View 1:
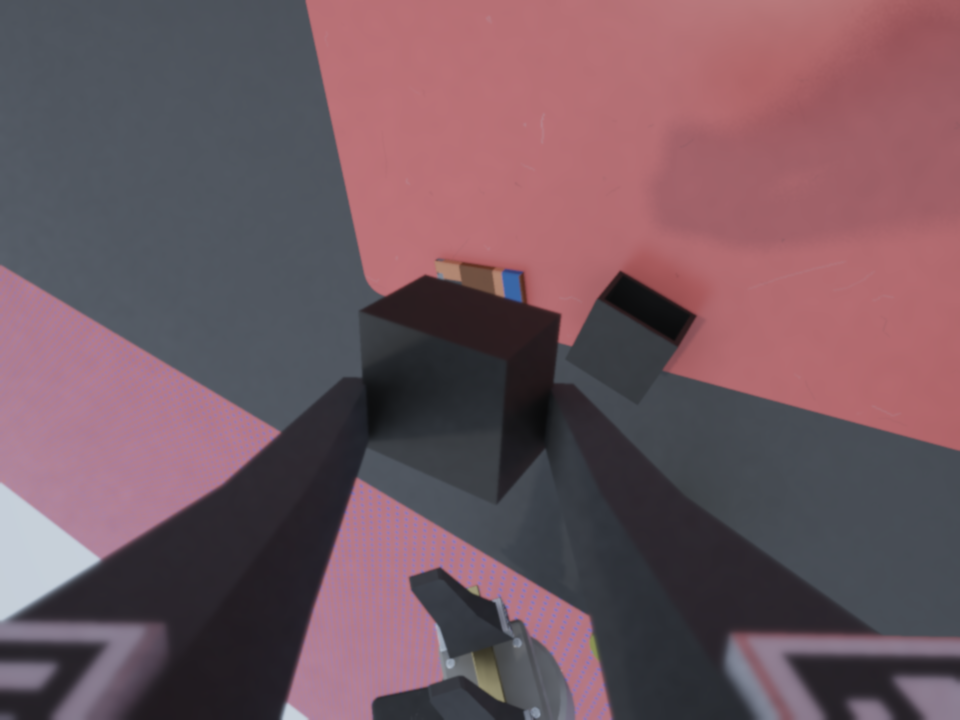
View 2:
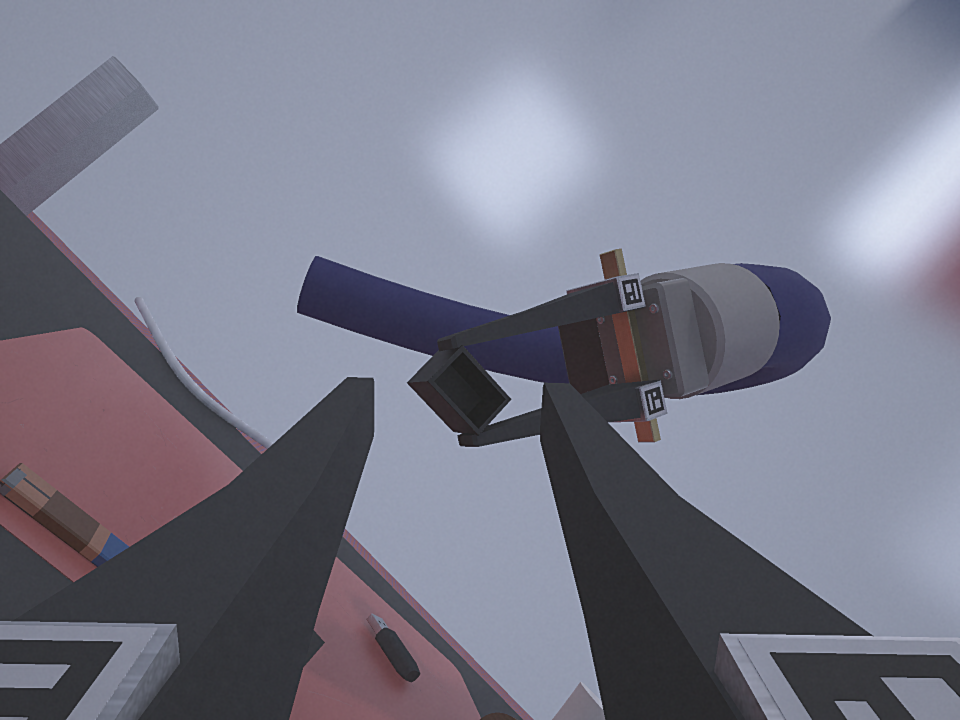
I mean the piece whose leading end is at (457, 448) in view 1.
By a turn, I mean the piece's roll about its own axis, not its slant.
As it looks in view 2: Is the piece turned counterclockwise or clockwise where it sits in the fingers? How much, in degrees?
32° counterclockwise
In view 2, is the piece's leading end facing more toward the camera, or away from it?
Toward
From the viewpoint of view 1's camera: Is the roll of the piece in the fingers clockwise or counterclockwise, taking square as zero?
Clockwise
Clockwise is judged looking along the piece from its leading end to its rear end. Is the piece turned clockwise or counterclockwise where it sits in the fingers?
Counterclockwise
